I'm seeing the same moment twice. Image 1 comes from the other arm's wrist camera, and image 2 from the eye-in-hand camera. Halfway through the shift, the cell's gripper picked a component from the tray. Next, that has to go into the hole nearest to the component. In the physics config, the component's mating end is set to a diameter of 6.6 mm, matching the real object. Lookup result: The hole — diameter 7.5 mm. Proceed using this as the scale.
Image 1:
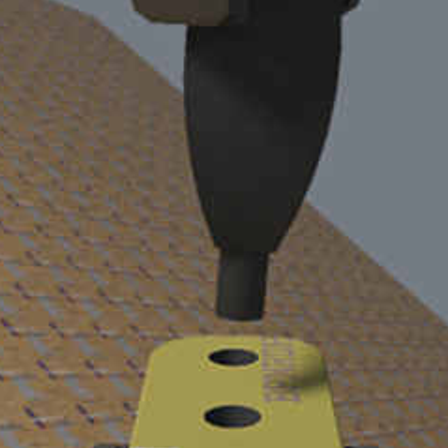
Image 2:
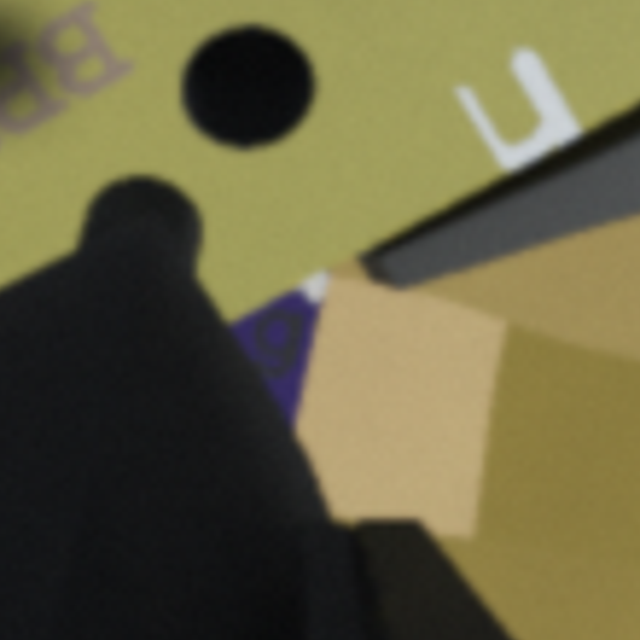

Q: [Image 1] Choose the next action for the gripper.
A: Tilt the component's back end 4° left and 7° to the near side, pivoting on its tip. Shift the component 1 mm left and 7 mm to the near side. Then push it straight in.

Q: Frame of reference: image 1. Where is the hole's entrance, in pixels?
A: (232, 416)

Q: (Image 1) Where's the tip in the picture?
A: (239, 316)

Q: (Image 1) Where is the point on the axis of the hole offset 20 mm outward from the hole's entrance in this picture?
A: (233, 269)

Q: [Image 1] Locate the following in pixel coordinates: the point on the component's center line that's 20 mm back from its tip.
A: (252, 161)

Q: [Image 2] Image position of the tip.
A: (144, 227)

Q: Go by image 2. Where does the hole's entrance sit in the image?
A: (247, 87)

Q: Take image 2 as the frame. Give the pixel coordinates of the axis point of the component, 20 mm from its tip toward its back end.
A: (98, 410)

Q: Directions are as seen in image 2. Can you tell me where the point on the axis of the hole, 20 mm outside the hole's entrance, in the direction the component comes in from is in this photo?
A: (269, 250)

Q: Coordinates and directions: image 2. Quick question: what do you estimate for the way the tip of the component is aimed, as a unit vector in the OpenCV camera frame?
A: [0.14, -0.53, 0.84]

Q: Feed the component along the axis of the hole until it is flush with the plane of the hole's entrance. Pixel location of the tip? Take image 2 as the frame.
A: (138, 134)

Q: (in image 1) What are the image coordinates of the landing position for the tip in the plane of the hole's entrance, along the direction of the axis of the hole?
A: (238, 396)
